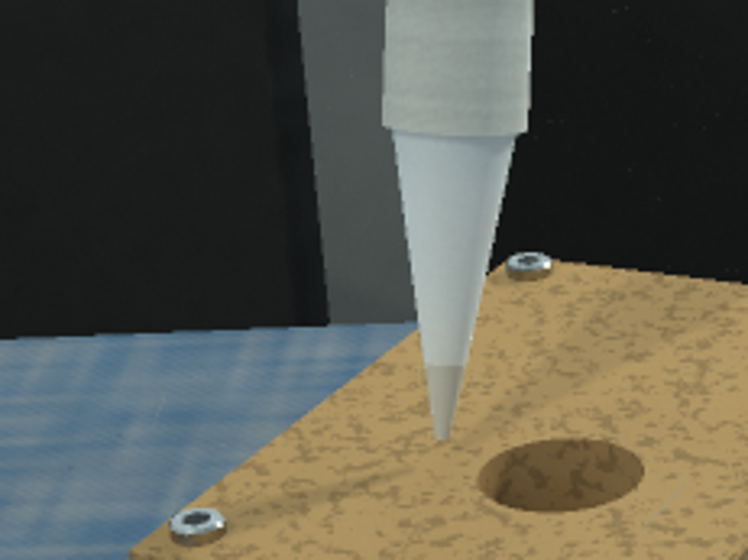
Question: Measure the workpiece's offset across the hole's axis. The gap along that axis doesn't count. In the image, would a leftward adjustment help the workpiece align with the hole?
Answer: No

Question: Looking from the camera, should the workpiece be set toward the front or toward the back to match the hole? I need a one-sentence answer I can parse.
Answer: It should be set toward the front.

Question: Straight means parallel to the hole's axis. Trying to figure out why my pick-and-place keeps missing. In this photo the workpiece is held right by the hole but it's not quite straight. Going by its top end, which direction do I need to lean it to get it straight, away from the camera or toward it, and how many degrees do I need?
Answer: Toward the camera, 12°

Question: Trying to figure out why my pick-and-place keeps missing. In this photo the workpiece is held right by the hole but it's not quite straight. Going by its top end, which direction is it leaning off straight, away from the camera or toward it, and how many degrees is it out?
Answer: Away from the camera, 12°

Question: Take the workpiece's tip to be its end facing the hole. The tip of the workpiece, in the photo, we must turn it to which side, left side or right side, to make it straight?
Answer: right

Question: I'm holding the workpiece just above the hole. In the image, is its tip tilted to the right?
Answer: No

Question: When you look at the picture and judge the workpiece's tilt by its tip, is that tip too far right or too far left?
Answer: The tip is too far left.
